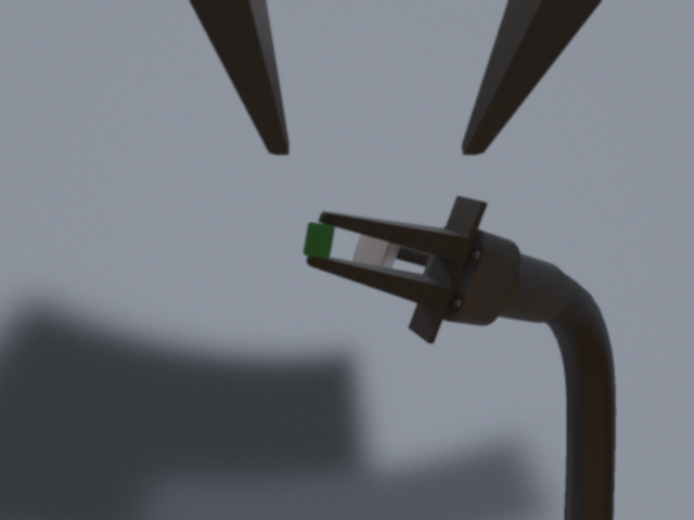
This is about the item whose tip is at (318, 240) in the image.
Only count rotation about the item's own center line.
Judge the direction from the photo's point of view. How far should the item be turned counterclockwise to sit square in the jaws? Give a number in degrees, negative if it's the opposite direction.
-8
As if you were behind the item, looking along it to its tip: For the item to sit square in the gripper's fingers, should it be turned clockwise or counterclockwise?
Counterclockwise
